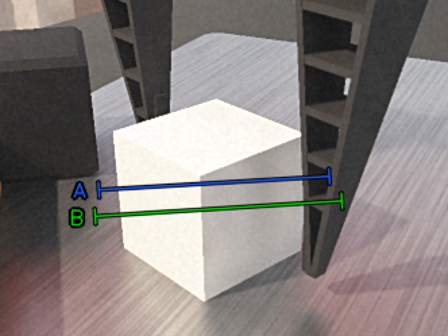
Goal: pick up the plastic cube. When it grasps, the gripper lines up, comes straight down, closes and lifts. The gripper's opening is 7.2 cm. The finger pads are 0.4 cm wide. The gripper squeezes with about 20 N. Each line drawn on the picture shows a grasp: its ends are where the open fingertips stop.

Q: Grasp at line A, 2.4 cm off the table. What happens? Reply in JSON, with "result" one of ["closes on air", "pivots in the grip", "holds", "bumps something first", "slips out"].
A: {"result": "holds"}
